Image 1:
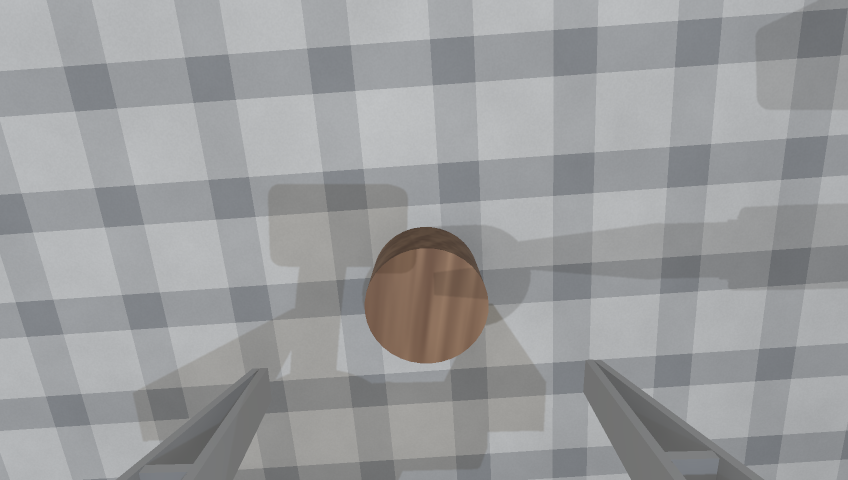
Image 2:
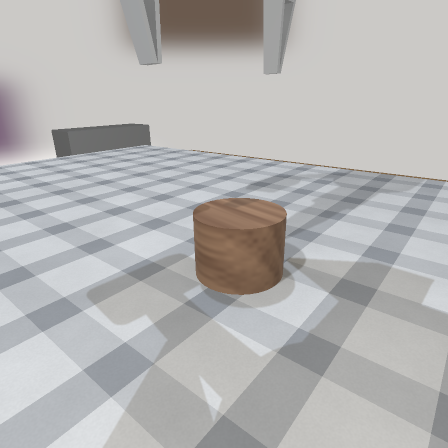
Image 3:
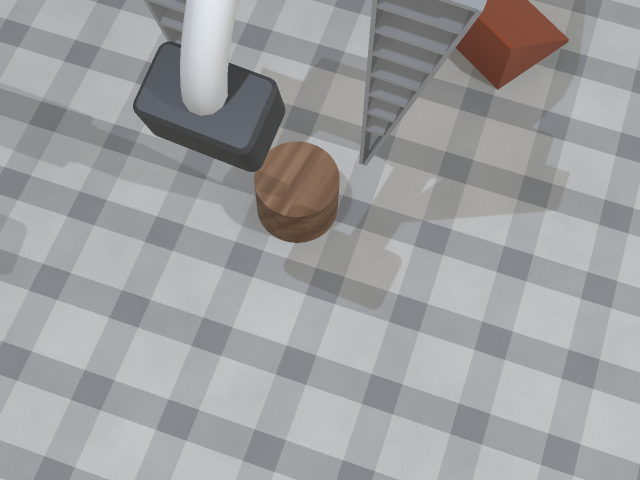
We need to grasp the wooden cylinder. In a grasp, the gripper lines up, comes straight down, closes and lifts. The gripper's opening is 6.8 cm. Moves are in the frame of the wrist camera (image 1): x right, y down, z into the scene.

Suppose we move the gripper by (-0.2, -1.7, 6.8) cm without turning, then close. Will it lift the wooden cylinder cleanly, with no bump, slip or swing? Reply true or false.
true

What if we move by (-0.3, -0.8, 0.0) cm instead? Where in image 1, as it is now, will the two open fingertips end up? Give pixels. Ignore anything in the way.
(253, 346) and (569, 338)

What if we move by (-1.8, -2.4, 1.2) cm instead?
(212, 269) and (494, 262)

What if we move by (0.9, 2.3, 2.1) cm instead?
(330, 446) and (589, 439)
